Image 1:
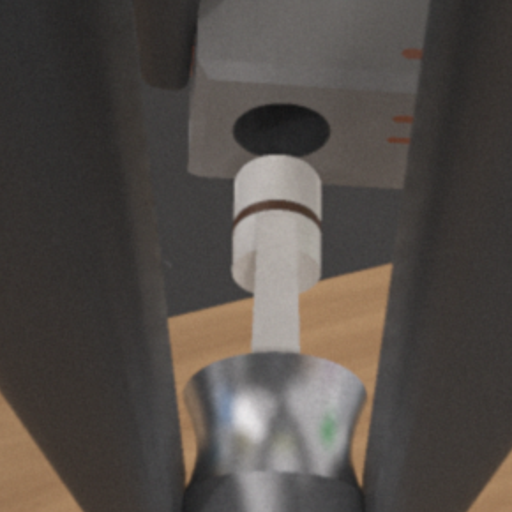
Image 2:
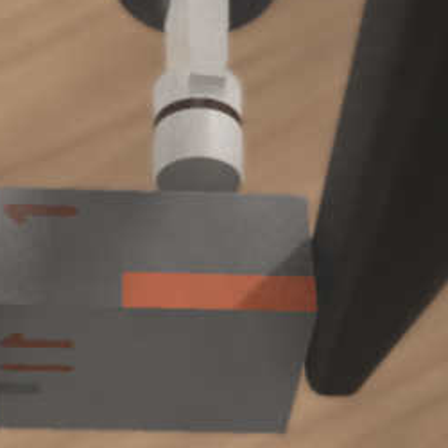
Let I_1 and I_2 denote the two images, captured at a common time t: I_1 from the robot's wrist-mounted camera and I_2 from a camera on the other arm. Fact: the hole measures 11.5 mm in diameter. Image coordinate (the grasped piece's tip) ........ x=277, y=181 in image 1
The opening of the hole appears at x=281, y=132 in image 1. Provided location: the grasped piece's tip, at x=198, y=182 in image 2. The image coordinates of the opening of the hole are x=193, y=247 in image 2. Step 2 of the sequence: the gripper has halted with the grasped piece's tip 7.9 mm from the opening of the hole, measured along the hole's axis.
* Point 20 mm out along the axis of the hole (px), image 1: x=280, y=279
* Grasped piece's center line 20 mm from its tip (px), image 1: x=275, y=326
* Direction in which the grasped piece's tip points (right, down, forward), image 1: [0.01, -0.90, 0.43]
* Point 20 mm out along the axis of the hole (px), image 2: x=188, y=112
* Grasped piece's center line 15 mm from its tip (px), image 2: x=197, y=75
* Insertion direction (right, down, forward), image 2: [0.01, 0.82, -0.57]
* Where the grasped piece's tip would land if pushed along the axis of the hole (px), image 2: x=200, y=238
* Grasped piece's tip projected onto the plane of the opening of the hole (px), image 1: x=278, y=123
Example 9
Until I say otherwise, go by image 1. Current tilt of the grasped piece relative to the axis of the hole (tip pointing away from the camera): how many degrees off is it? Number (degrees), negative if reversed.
+6
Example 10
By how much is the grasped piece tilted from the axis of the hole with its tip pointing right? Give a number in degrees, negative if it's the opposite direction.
0
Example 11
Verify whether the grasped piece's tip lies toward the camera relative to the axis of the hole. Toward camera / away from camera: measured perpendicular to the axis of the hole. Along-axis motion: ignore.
Yes
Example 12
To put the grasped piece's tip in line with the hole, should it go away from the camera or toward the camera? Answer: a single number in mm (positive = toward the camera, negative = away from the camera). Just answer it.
-1.8
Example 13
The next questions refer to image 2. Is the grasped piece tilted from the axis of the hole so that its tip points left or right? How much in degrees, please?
1° left
